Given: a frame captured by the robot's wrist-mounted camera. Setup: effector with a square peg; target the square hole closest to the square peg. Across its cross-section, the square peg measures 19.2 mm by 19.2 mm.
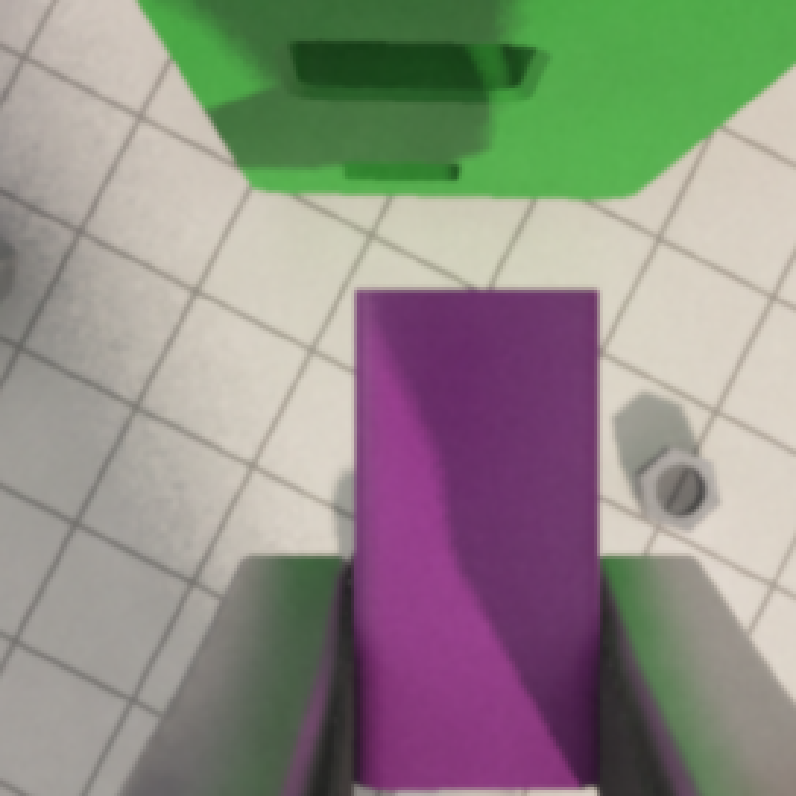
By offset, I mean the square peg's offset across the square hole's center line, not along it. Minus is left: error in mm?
5 mm
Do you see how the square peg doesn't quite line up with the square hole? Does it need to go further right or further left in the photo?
It needs to go further left.
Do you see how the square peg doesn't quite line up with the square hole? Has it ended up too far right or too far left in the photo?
It's ended up too far right.
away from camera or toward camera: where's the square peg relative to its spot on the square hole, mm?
away from camera, 2 mm
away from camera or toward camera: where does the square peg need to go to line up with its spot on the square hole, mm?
toward camera, 2 mm
